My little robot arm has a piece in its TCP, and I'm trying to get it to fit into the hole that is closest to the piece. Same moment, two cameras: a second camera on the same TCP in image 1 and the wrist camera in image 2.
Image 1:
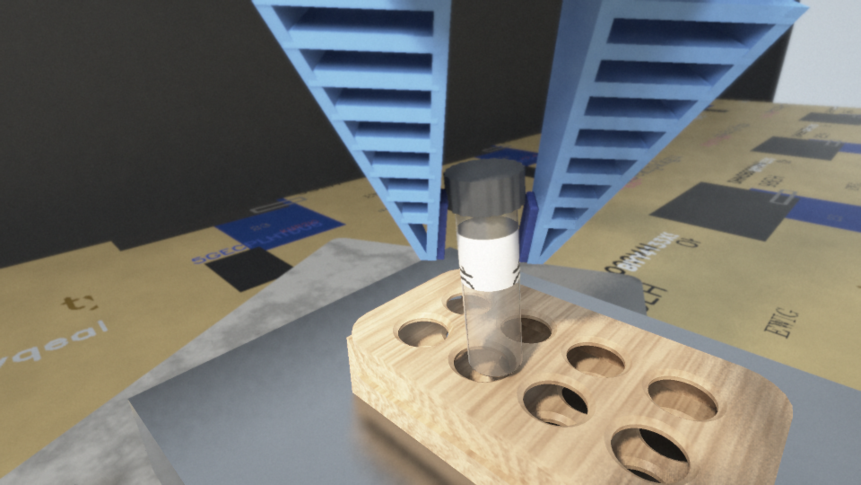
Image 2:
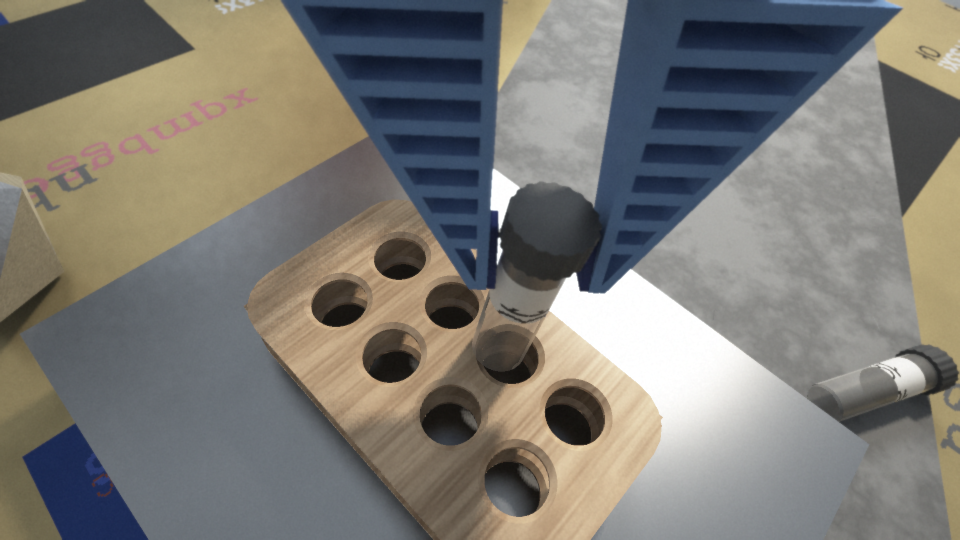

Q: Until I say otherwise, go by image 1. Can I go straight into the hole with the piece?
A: Not yet. Tilt the piece's back end 5 degrees right and 2 degrees away from the camera, pivoting on its tip. Shift the piece 4.0 mm left and 1.2 mm away from the camera. Then slide it straight in.
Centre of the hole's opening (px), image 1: (482, 359)
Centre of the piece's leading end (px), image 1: (495, 360)
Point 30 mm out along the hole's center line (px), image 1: (485, 272)
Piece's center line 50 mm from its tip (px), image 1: (485, 206)
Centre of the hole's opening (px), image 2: (510, 354)
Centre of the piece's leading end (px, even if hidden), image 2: (498, 347)
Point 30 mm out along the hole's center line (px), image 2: (525, 303)
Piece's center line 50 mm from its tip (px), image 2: (542, 245)
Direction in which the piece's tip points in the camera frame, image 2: [-0.17, 0.57, 0.80]
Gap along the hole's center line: 0.8 mm
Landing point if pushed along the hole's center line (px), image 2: (497, 349)
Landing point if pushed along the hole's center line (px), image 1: (495, 362)
